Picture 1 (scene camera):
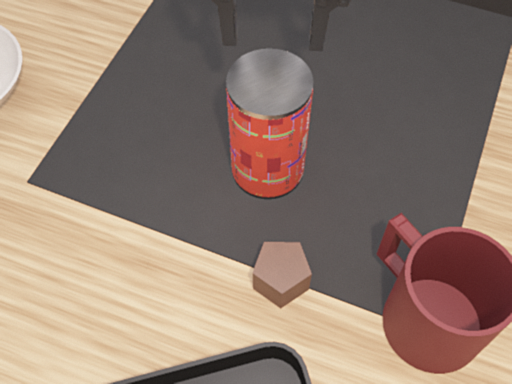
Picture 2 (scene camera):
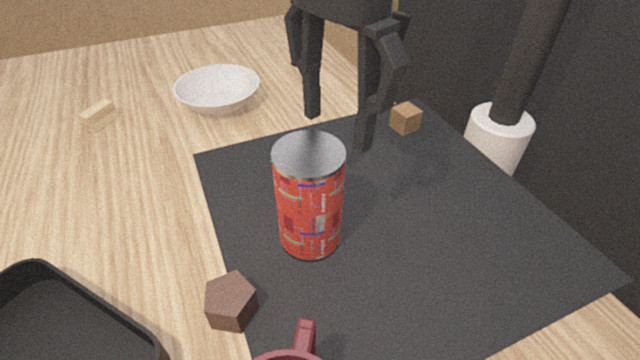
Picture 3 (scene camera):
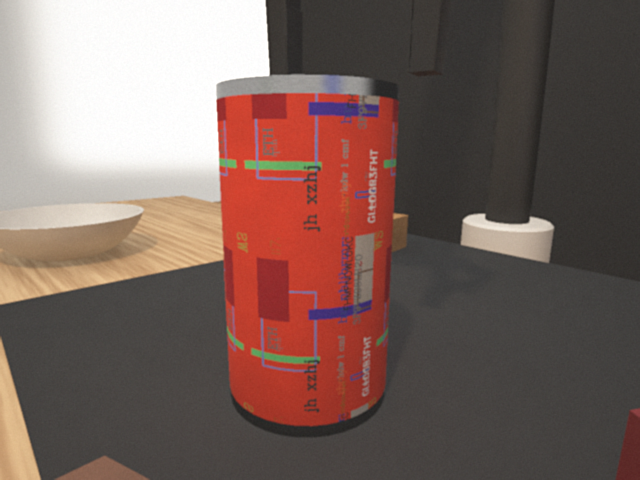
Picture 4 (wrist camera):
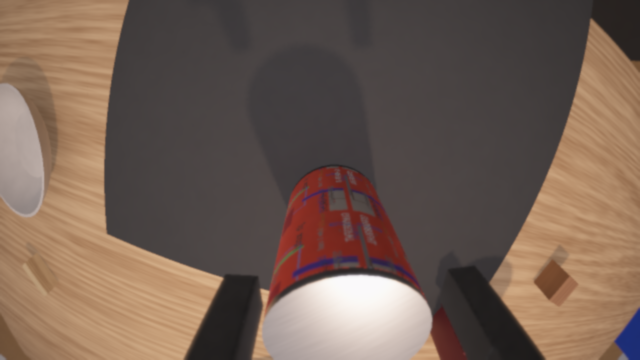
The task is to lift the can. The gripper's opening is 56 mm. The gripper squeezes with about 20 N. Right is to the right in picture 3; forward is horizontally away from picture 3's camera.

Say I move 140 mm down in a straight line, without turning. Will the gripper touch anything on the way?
Yes.
